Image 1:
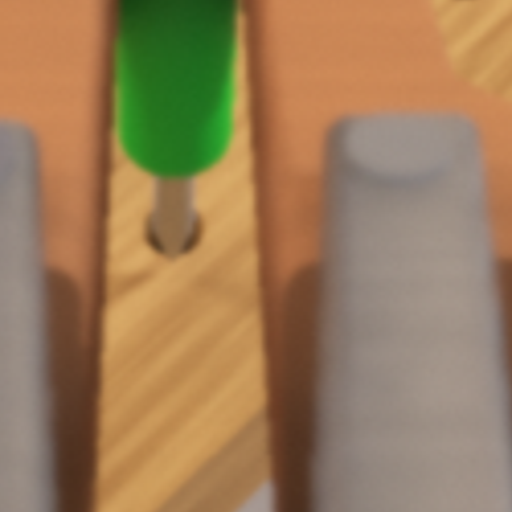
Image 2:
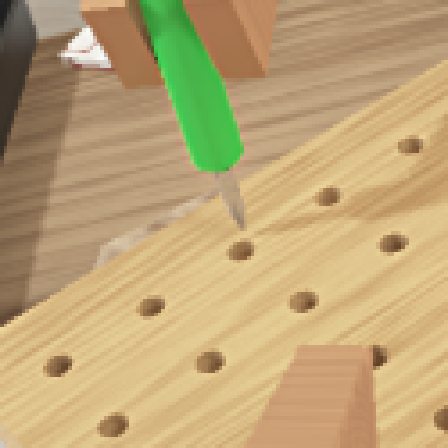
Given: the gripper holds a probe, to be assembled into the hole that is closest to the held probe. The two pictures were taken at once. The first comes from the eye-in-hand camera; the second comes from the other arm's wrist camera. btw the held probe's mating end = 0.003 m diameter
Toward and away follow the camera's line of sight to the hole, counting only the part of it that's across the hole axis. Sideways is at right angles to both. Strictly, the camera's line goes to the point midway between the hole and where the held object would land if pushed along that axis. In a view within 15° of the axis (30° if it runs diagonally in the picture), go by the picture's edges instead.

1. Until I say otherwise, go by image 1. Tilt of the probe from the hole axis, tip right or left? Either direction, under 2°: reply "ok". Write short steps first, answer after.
Tip at [172, 260]
20 mm back along its center line: [176, 94]
If it were straight, that would be at [171, 98]
The difference has a component of 4.9 px right
At about 14.12 px/mm, that's 4.9 / 14.12 = 0.3 mm
Its rear end leans asin(0.3 / 20) = 1° that way, so its tip points left
Answer: ok

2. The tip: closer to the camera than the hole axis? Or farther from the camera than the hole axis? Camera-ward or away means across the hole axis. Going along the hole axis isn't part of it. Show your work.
Image 1: tip at [172, 260], hole at [173, 228]
Image 2: tip at [243, 230], hole at [241, 250]
Let g be the gap along the axis, d the offset away from image 1's camera, and s the offset to the right in image 1
s ≈ -0.1 mm
In image 1 it looks -2.3 mm out along the axis: 0.55 g + 0.84 d = -2.3
In image 2 it looks 2.9 mm out along the axis: 0.78 g - 0.59 d + 0.23 s = 2.9
Solving: g = 1.1 mm, d = -3.5 mm
Answer: Closer

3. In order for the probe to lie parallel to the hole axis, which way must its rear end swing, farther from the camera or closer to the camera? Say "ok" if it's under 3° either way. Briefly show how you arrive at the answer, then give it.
If it were straight, the probe would be seen about 32° from end-on
It's seen about 33° from end-on
Its rear end leans 33 - 32 = 1° farther from the camera, so its tip points closer to the camera
Answer: ok
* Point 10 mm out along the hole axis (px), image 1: [172, 151]
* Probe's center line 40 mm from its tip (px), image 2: [177, 27]
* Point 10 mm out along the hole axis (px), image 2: [226, 202]
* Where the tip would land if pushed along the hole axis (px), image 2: [245, 236]
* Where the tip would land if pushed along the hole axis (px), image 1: [172, 268]
